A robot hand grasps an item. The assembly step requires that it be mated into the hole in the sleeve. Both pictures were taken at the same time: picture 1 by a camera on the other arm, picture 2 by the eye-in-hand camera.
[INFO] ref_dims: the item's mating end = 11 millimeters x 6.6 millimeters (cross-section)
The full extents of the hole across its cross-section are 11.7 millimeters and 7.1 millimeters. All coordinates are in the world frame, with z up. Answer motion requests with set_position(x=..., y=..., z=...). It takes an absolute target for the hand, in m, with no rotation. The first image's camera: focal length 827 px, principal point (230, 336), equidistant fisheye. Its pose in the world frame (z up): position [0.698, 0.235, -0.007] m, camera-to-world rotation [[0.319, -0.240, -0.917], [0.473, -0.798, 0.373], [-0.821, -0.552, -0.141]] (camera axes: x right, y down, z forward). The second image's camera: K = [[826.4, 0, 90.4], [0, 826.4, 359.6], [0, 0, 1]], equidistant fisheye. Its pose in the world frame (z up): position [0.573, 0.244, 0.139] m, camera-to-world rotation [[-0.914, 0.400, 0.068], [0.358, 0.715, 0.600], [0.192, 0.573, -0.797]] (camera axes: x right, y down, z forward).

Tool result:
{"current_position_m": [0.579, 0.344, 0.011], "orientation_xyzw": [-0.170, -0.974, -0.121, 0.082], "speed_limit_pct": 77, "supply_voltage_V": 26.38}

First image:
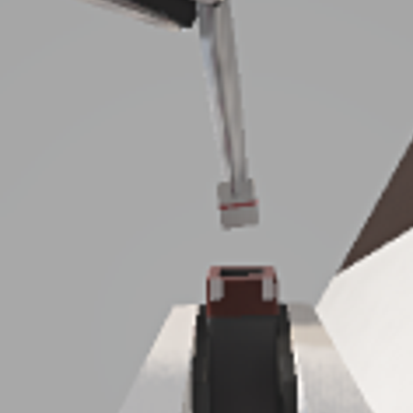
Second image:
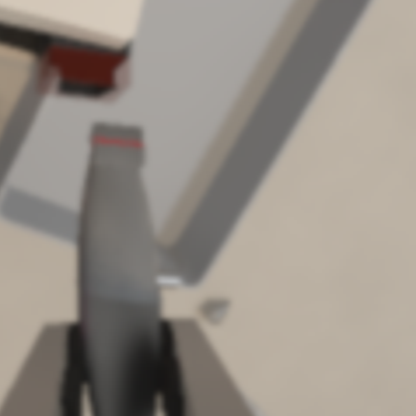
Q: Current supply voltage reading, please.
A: 26.38 V
